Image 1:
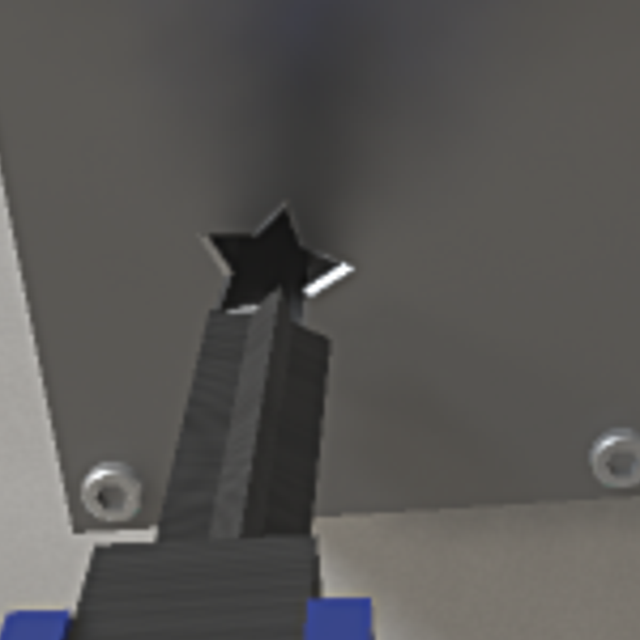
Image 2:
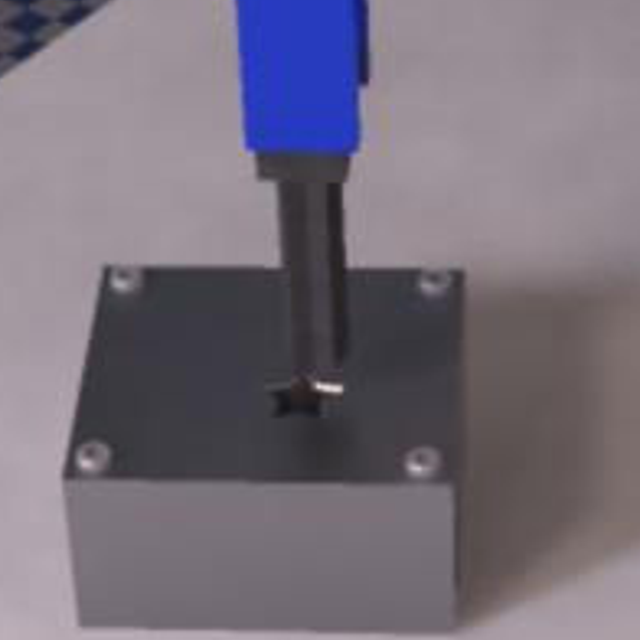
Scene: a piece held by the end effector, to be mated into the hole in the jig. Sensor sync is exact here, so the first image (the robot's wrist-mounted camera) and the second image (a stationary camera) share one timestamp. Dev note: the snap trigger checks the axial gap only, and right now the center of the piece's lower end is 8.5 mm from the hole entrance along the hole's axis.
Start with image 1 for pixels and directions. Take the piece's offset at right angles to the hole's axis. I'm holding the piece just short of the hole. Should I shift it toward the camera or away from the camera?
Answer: I should shift it toward the camera.
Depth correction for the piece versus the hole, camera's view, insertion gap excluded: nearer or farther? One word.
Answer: nearer
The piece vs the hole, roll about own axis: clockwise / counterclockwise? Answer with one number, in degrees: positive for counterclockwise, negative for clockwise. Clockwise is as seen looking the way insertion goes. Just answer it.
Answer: -1.6
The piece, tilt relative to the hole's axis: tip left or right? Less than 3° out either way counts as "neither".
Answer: neither
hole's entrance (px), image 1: [270, 273]
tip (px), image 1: [266, 340]
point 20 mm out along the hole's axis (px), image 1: [254, 364]
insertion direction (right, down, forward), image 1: [-0.02, -0.47, 0.88]
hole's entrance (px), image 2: [301, 396]
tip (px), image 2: [317, 362]
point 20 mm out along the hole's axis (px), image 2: [296, 313]
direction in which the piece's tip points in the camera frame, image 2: [0.04, 0.79, 0.61]
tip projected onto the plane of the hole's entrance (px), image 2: [318, 397]
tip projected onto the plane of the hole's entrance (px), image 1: [272, 302]
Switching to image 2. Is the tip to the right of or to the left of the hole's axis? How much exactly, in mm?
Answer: 3.3 mm right
